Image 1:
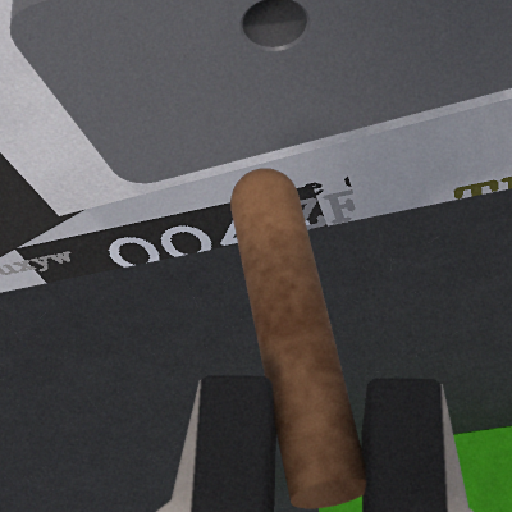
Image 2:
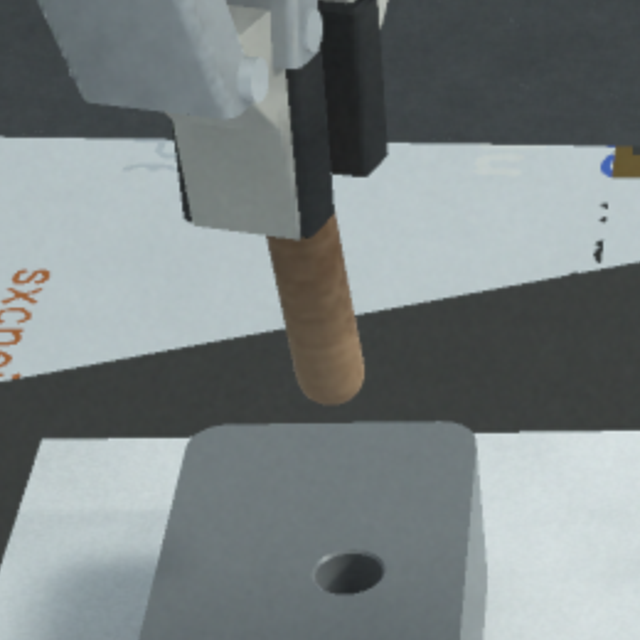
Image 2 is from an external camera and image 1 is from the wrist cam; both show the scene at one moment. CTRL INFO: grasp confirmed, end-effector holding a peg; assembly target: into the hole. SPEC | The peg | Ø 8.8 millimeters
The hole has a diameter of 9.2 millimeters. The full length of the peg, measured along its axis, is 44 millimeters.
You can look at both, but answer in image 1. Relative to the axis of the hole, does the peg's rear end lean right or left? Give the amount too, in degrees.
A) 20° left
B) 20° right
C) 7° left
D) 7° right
D
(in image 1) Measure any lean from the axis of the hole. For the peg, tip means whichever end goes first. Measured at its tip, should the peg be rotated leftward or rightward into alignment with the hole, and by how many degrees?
Rightward, 7°
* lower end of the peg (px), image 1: [258, 176]
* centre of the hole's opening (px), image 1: [274, 25]
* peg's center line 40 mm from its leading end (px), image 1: [323, 461]
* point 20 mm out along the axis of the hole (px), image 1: [284, 135]
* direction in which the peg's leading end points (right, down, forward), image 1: [-0.17, -0.87, 0.46]
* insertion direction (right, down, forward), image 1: [-0.05, -0.89, 0.46]
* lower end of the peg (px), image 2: [335, 396]
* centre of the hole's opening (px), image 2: [348, 571]
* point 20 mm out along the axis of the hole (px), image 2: [332, 451]
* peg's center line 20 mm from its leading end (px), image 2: [310, 273]
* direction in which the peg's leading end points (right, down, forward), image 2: [0.02, 0.65, 0.76]
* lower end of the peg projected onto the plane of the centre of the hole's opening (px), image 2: [356, 554]
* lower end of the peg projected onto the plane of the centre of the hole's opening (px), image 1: [248, 29]
